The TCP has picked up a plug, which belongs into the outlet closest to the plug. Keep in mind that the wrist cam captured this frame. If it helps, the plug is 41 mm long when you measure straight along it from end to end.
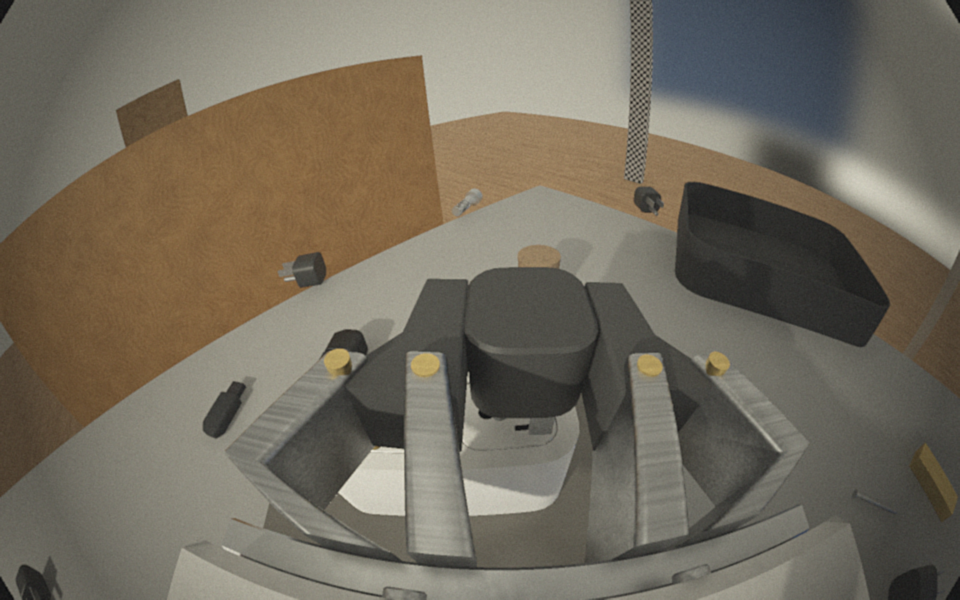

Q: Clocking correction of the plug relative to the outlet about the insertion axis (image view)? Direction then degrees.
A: CCW 4 deg
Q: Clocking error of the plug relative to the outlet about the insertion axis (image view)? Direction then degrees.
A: CW 4 deg
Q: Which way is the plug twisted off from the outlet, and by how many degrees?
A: Clockwise, 4°
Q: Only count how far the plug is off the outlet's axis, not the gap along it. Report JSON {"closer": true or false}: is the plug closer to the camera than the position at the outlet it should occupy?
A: {"closer": true}
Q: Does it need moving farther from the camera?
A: Yes.
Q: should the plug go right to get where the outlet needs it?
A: no
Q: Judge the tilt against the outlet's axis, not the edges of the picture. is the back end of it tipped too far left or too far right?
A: right
